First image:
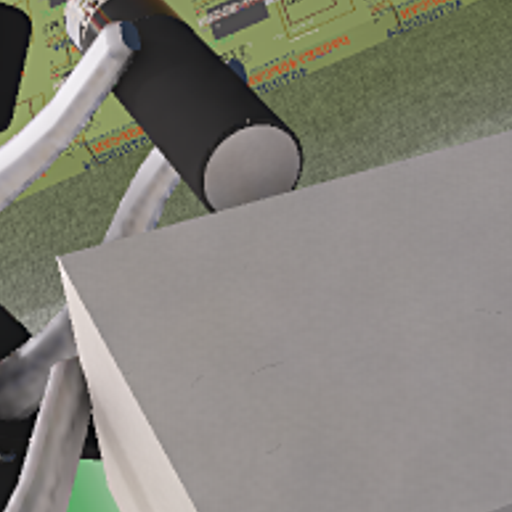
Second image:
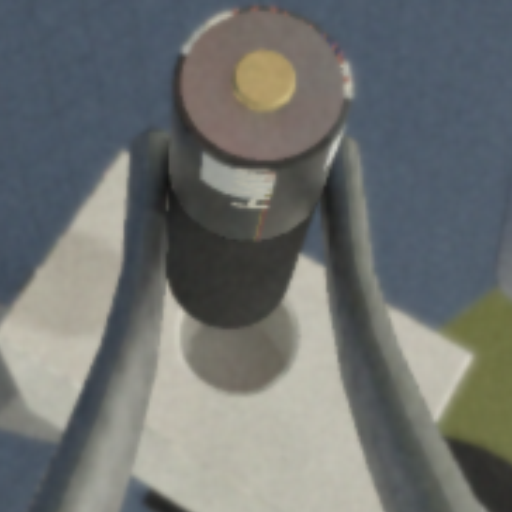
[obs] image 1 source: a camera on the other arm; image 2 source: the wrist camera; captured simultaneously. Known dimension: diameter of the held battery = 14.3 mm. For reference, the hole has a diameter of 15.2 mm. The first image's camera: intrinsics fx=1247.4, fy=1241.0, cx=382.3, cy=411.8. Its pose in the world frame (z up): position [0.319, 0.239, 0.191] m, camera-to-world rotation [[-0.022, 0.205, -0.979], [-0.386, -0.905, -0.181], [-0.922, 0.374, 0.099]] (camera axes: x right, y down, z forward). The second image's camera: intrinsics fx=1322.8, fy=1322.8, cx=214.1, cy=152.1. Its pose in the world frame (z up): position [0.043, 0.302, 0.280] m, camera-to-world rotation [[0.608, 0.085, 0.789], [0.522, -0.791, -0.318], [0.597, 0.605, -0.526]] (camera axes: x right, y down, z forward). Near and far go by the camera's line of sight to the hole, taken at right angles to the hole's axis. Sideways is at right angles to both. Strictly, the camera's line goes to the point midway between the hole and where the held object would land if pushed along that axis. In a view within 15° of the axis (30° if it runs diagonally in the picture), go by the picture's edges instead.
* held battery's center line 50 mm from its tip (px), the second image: (262, 84)
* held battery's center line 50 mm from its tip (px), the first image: (110, 14)
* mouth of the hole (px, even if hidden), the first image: (330, 290)
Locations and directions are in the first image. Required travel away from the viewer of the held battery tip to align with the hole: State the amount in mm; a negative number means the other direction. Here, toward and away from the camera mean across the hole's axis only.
-1.4
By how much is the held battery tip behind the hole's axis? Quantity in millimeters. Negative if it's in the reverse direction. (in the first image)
1.4
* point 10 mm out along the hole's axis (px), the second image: (239, 312)
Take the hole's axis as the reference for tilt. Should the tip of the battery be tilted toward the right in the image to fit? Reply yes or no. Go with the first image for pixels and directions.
no
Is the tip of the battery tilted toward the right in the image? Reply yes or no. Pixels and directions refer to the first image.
yes
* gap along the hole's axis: 26.2 mm
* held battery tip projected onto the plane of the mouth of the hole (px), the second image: (222, 330)
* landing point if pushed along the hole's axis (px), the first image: (346, 289)
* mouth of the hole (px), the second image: (237, 334)
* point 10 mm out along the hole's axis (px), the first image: (292, 242)
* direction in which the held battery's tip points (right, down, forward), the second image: [-0.04, 0.37, 0.93]
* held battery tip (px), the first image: (252, 173)
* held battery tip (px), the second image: (228, 268)
